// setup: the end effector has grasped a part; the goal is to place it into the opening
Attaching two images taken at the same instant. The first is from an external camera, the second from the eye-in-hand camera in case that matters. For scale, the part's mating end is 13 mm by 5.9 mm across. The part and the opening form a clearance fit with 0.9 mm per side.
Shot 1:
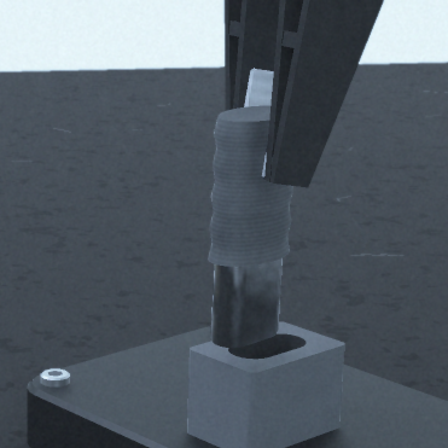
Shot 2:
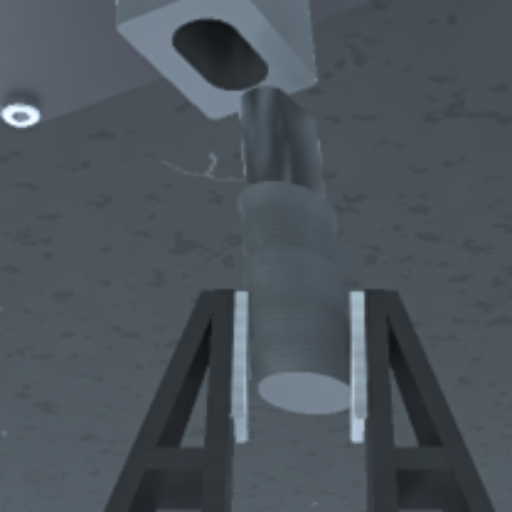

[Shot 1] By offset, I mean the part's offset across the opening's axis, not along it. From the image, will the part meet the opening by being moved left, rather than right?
No
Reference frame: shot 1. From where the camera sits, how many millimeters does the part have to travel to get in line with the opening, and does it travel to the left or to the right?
3.7 mm, to the right
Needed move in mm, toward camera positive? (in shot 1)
-8.0 mm
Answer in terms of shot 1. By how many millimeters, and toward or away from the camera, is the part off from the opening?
8.0 mm toward the camera.
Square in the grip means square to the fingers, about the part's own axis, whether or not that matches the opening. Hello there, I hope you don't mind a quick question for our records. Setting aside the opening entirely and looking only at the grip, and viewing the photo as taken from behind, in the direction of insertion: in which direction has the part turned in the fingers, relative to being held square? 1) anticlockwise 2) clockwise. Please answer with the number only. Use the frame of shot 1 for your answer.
1
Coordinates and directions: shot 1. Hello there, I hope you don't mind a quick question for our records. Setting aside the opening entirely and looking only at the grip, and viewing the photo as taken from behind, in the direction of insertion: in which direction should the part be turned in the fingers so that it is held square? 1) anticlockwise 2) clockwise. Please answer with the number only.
2
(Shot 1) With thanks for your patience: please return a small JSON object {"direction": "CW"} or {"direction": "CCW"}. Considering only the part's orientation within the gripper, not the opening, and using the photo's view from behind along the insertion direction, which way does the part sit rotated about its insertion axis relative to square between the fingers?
{"direction": "CCW"}
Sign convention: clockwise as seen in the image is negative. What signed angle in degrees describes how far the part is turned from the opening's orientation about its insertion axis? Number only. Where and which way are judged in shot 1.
4
